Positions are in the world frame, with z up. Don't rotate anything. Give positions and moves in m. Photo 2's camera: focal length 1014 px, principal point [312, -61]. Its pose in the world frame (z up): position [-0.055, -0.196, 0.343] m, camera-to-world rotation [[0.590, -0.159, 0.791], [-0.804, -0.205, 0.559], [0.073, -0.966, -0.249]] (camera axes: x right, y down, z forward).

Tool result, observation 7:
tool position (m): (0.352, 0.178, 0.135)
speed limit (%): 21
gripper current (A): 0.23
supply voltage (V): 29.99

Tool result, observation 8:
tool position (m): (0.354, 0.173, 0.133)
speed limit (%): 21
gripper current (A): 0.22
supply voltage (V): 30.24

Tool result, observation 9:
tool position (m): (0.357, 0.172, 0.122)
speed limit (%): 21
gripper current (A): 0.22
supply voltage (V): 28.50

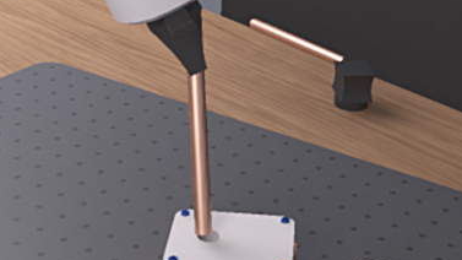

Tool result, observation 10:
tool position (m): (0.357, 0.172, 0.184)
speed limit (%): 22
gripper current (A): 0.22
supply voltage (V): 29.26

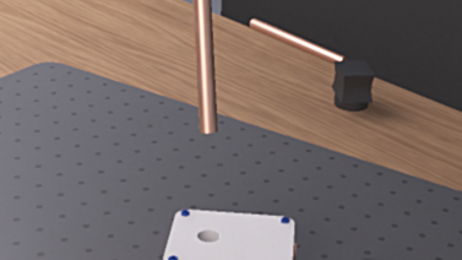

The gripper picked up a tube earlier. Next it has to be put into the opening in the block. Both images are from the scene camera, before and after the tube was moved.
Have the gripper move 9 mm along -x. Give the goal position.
(0.348, 0.172, 0.184)
